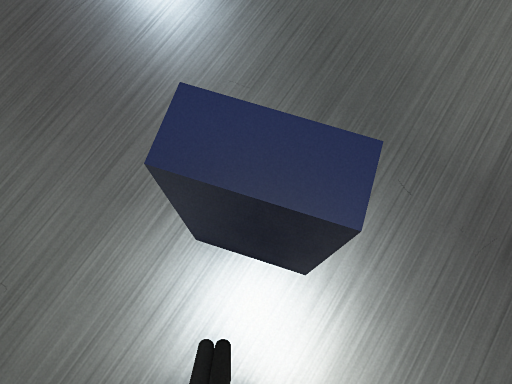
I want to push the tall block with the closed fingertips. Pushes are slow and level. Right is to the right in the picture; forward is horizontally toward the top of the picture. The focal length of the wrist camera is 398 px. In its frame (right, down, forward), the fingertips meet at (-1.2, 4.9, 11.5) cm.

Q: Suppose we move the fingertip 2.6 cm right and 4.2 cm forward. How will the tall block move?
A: It slides, and turns counterclockwise by about 50° (seen from above).

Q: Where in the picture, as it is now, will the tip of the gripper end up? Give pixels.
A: (298, 219)
